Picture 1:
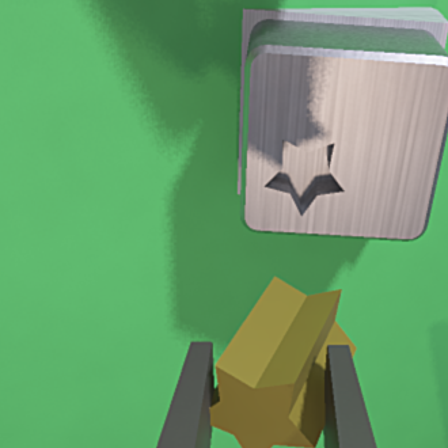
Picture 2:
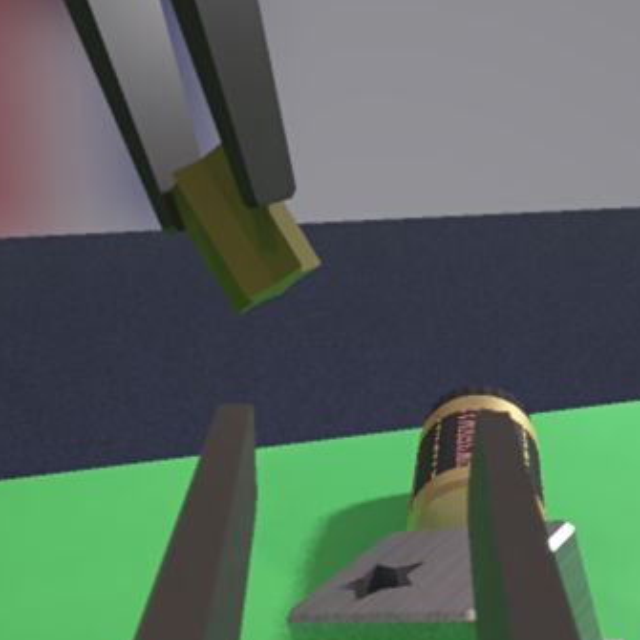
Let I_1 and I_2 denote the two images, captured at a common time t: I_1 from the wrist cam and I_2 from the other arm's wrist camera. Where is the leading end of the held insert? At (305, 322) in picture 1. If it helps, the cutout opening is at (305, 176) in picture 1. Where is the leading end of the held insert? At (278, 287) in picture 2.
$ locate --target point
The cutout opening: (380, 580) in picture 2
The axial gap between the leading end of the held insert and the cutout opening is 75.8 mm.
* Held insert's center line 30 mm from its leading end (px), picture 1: (258, 409)
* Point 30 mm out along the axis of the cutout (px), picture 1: (308, 219)
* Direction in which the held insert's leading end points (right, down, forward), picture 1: [0.32, -0.58, 0.75]
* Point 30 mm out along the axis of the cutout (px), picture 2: (345, 467)
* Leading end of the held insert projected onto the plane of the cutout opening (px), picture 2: (368, 584)
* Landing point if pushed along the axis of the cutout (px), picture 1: (298, 183)
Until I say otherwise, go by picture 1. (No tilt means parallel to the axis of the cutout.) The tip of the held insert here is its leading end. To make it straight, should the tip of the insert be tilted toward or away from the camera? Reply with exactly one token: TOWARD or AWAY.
TOWARD
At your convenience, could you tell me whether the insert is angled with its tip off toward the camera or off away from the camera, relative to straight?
Away
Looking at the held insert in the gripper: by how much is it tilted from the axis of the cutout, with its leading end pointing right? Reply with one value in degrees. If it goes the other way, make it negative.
17.8
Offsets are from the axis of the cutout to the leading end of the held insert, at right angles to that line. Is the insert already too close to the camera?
No
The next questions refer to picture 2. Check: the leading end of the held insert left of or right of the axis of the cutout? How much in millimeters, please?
Left, 3.0 mm
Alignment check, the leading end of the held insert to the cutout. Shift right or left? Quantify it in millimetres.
Right, 3.0 mm
